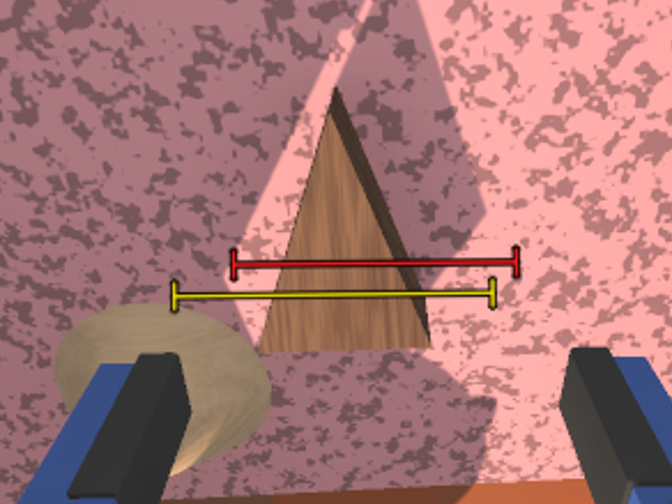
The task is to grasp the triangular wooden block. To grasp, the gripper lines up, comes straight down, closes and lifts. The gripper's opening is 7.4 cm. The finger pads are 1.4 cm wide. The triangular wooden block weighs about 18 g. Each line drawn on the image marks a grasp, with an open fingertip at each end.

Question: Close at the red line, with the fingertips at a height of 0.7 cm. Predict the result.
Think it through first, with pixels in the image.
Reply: Open fingertips: (233, 264) and (516, 262)
Way in: clear.
The fingers overlap it by 1.4 cm from their tips.
Width at the pads: 3.7 cm
Once gripped, the pads press on it about 20° from head-on.
Weight: about 18 g
Center of mass: (342, 257), 0.4 cm horizontally from the middle of where it's gripped
The pads can hold that.
Answer: It's held firmly, and lifts cleanly.
